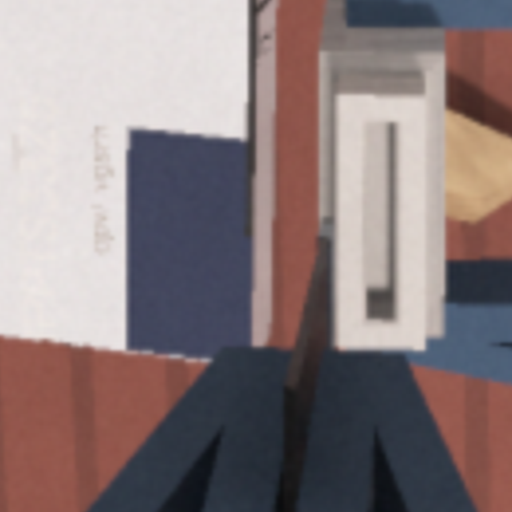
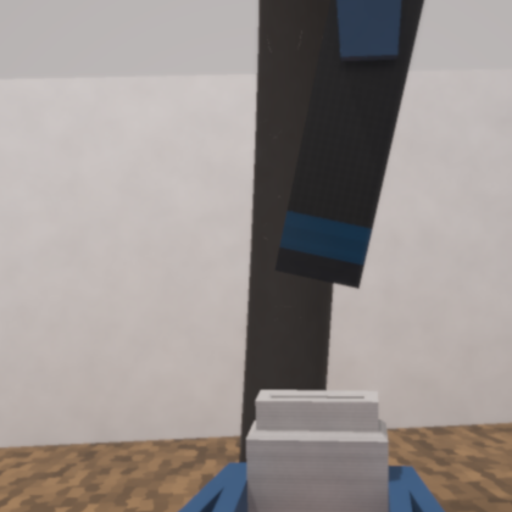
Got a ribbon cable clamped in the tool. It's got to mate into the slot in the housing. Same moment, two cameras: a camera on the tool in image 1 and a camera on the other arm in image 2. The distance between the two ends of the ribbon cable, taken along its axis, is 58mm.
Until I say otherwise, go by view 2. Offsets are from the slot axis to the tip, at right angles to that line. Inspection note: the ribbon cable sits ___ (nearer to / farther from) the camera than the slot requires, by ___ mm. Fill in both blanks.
Farther from, 3.1 mm
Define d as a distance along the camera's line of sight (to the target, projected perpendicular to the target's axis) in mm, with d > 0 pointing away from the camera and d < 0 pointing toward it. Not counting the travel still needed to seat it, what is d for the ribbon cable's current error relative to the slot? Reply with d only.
3.1
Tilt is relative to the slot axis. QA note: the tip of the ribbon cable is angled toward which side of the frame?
Left
